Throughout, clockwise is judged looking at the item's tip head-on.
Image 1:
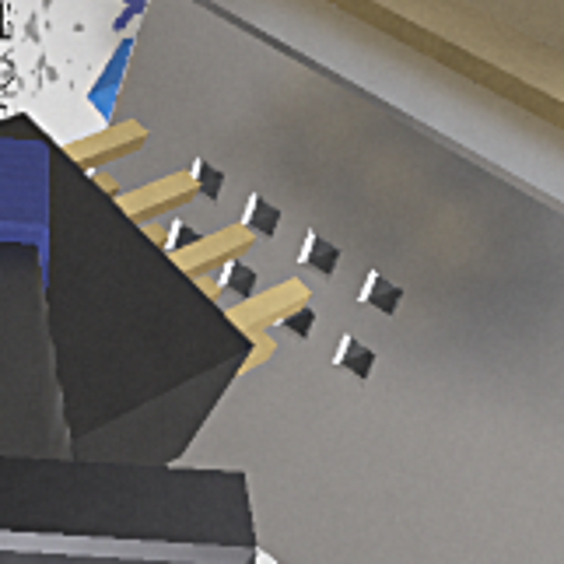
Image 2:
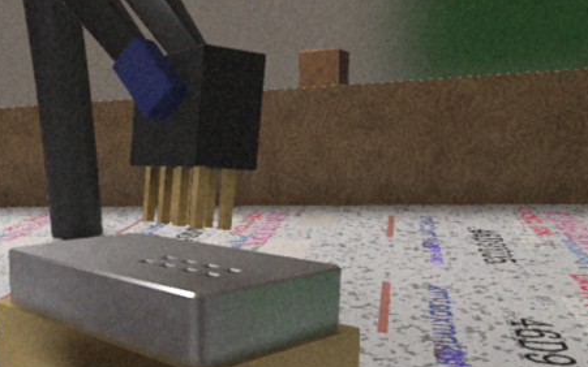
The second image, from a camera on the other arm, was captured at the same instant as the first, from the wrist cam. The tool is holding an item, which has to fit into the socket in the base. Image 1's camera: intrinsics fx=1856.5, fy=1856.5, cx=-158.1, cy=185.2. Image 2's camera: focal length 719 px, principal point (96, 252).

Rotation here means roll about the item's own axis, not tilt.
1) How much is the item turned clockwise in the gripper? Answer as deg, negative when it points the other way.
-24

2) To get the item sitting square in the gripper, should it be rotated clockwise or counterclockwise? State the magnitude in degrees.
24 degrees clockwise
